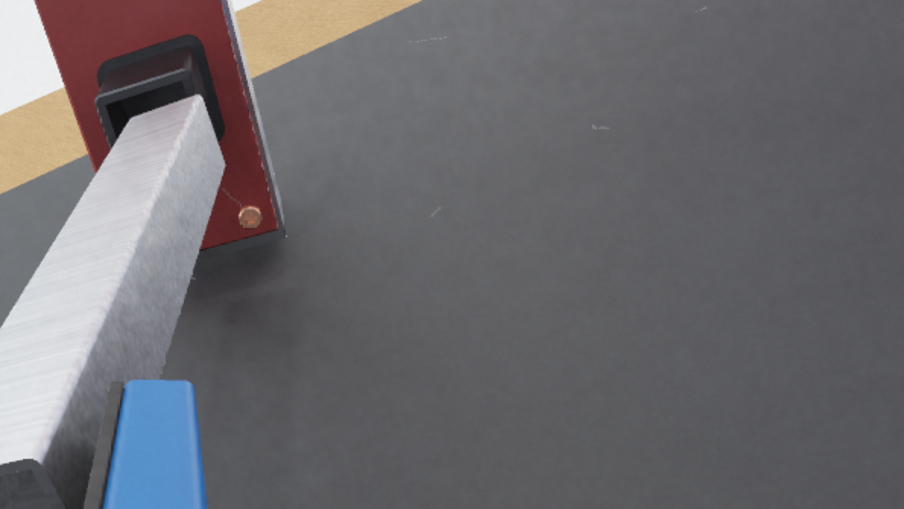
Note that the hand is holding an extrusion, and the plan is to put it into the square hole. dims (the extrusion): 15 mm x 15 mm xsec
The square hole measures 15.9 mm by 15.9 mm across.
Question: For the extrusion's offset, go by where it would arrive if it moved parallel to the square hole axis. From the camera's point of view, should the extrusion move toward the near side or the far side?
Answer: Toward the far side.
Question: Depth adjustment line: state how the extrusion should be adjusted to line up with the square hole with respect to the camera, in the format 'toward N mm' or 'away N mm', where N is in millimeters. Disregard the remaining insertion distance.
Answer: away 1.2 mm
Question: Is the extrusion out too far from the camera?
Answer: No
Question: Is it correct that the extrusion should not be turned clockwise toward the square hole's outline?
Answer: No
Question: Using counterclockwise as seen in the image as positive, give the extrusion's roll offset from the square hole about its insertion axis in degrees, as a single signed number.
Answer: 4
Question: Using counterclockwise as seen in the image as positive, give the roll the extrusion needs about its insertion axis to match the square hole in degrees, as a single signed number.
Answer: -4
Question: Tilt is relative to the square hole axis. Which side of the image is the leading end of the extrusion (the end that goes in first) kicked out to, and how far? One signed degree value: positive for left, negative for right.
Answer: -6°
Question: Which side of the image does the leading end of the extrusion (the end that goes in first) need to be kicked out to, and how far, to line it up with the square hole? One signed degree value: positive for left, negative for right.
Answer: 6°
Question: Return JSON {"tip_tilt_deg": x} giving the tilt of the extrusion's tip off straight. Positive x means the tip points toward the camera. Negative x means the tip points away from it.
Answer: {"tip_tilt_deg": 3}
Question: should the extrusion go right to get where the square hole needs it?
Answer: no
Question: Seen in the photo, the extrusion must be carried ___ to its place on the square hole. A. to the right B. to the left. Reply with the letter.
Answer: B
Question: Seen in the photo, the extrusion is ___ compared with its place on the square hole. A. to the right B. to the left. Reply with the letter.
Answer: A
